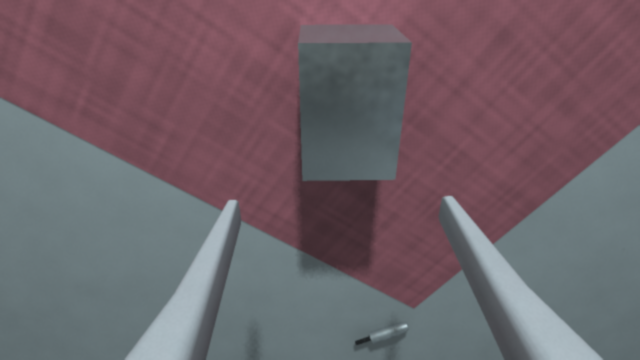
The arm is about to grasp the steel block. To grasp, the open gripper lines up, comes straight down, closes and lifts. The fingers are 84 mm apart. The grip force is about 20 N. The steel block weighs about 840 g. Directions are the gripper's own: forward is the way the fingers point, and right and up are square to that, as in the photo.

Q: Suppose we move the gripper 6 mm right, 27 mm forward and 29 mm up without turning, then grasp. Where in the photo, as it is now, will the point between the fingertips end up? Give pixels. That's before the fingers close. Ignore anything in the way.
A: (350, 118)

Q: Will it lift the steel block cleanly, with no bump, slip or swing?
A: Yes.

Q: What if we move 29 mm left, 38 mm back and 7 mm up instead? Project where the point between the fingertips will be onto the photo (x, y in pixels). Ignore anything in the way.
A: (256, 262)

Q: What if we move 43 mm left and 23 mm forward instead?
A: (245, 182)

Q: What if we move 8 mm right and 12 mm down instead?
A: (357, 230)

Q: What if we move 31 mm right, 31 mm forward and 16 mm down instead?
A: (395, 198)

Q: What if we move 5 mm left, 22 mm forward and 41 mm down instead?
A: (326, 248)

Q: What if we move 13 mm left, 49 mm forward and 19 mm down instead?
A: (311, 185)
